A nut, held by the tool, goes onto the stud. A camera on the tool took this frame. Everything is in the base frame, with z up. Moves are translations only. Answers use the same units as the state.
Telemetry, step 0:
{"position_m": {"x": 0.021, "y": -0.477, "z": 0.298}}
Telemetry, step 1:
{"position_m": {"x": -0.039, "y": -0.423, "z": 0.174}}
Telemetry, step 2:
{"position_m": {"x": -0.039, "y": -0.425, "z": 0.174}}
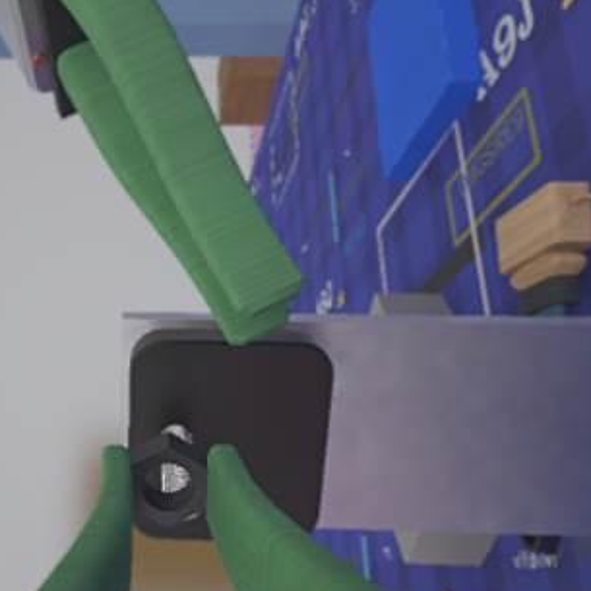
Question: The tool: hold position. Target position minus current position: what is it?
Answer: {"x": 0.000, "y": 0.000, "z": 0.000}
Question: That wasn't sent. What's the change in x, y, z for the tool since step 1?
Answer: {"x": 0.000, "y": -0.002, "z": 0.000}
